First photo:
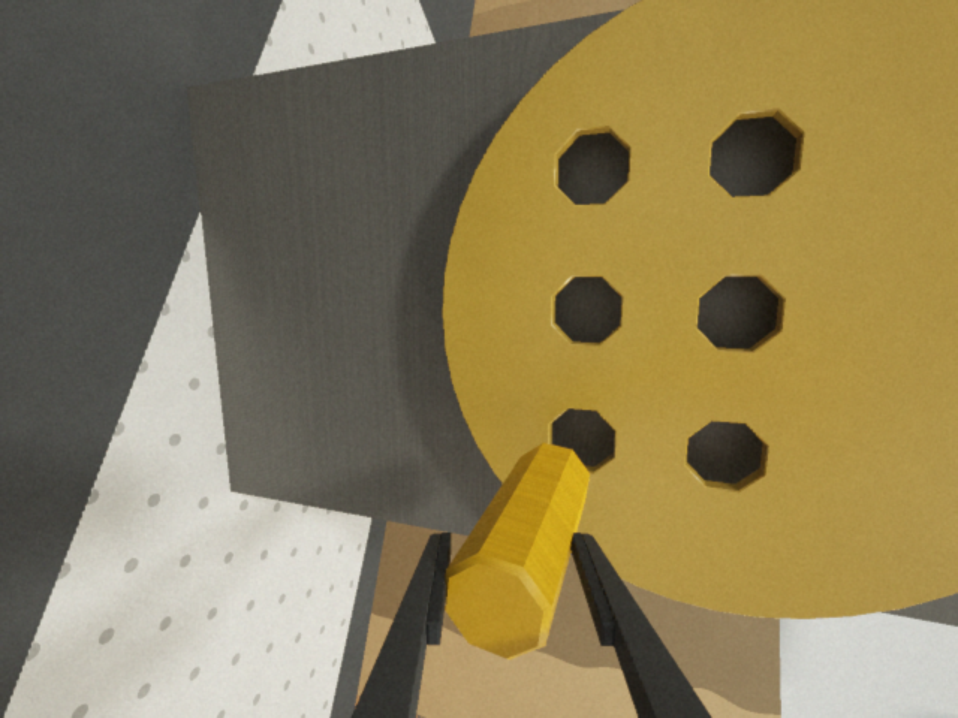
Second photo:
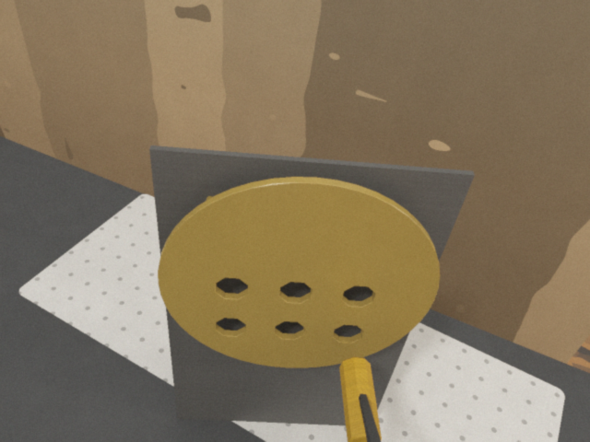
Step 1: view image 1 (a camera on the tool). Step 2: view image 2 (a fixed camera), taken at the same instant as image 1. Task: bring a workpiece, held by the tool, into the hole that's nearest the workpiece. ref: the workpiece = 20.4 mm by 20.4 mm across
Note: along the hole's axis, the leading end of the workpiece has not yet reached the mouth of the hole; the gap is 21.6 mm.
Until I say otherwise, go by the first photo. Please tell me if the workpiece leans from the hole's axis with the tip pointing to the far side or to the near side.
Near side
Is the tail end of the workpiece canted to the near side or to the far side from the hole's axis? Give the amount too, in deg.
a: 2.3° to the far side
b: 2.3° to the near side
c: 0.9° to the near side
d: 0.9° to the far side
a
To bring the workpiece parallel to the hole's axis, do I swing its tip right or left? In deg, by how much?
Left, 0.8°
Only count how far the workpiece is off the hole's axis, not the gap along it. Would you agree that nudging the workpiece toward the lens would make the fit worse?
No
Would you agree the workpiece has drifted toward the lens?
No
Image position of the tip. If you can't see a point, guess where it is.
(553, 476)
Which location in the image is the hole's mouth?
(580, 440)
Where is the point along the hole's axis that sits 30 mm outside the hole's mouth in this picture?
(568, 477)
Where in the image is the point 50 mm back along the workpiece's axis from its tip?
(503, 587)
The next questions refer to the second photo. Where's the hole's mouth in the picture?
(347, 334)
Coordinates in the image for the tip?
(354, 364)
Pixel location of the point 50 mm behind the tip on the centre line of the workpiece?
(363, 432)
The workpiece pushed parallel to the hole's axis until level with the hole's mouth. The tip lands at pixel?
(352, 338)
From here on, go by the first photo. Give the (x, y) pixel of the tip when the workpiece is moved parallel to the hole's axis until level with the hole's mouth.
(564, 450)
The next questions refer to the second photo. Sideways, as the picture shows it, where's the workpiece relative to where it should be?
Too far right
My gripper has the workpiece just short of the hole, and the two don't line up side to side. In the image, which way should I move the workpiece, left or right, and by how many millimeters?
Left, 3 mm
